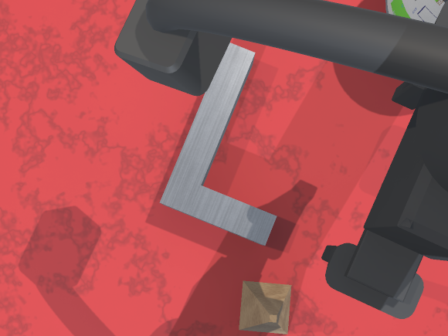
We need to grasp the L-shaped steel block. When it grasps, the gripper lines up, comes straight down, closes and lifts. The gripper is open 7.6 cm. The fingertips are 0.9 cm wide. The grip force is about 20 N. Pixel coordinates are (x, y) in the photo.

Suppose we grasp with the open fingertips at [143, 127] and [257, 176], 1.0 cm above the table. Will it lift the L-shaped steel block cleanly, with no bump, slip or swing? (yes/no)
yes
